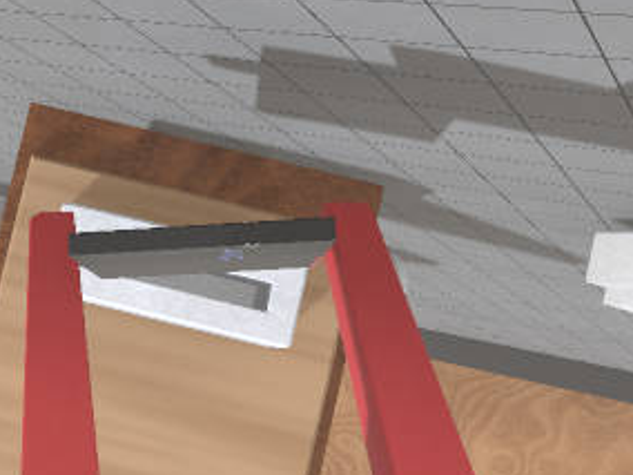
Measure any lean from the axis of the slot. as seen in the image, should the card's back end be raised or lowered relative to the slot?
it should be lowered.
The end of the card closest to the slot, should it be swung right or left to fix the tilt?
It should be swung left.
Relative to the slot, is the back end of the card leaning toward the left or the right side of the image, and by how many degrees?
Toward the left side, 8 degrees
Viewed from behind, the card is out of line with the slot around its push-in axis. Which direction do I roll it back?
Clockwise
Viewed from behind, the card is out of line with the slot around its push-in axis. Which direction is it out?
Counterclockwise
